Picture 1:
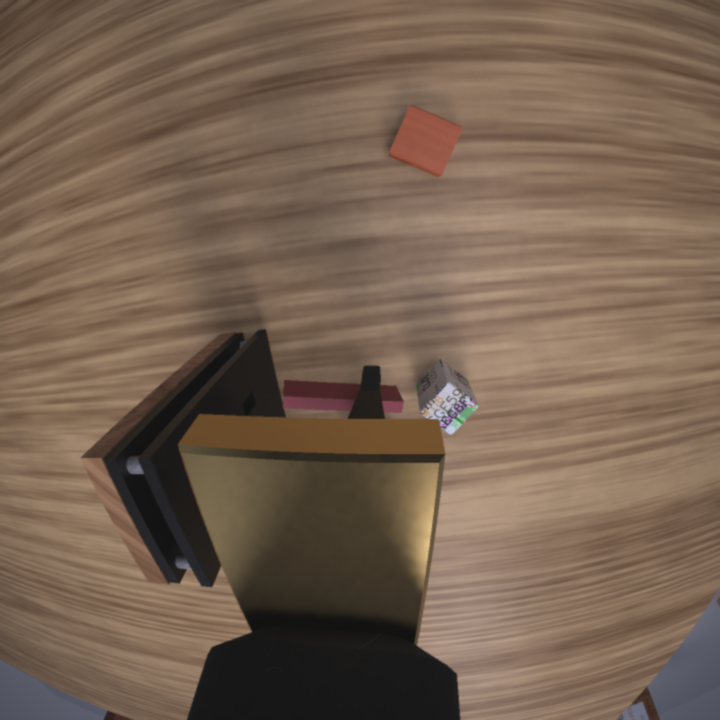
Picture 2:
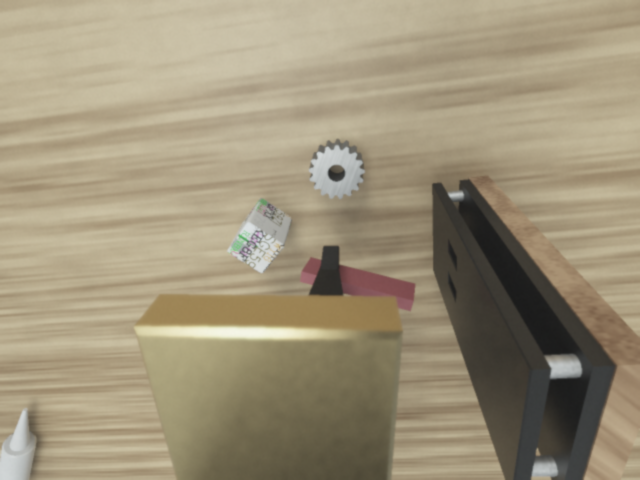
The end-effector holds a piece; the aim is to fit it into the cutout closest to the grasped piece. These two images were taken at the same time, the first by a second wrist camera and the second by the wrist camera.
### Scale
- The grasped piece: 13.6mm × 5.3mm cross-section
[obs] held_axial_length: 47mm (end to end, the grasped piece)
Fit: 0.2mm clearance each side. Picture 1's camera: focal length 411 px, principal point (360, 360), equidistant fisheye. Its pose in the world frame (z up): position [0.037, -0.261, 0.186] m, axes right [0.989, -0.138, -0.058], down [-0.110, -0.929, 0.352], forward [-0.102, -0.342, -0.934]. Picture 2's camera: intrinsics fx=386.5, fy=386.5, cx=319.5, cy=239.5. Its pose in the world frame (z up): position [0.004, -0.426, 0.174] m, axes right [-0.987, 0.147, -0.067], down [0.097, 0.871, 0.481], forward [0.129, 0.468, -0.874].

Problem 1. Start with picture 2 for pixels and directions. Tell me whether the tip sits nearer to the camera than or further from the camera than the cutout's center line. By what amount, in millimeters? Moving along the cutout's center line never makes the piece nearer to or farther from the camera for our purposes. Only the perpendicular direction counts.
Further, 2 mm

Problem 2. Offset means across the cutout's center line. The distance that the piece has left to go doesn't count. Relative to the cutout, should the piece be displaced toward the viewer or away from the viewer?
Toward the viewer

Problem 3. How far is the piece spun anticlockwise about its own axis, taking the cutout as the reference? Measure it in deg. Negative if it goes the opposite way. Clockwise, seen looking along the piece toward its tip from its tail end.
+4

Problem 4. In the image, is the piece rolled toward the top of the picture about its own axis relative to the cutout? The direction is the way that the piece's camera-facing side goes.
Yes

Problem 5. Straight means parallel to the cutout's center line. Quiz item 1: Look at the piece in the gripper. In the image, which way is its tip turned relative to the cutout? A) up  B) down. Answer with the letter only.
B

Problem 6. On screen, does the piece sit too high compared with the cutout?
No

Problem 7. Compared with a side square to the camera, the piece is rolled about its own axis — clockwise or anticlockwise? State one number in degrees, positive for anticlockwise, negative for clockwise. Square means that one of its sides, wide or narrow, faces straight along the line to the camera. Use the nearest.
-32

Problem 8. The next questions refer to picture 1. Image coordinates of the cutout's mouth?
(249, 404)

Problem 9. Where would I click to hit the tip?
(283, 393)

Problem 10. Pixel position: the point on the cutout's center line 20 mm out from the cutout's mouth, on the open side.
(296, 400)

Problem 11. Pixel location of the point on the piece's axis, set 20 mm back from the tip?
(333, 396)

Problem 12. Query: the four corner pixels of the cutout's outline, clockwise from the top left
(253, 390), (256, 402), (246, 418), (242, 405)

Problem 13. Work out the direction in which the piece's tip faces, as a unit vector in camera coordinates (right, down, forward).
[-0.98, -0.06, -0.19]

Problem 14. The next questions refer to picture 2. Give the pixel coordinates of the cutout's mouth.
(451, 286)

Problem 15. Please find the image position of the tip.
(413, 297)

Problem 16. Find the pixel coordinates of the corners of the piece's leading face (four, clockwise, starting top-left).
(415, 283), (413, 300), (410, 311), (412, 293)

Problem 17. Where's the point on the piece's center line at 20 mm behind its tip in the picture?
(366, 284)

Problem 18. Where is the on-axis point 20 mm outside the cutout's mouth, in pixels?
(401, 290)

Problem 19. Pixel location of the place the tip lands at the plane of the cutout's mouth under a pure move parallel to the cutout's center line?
(452, 294)

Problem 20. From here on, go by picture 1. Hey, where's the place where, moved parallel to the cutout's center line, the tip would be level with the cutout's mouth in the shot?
(247, 397)

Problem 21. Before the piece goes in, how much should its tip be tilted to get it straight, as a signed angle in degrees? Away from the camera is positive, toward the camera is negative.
+18°

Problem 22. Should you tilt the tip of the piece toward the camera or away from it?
away

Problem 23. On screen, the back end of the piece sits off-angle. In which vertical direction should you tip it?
Up
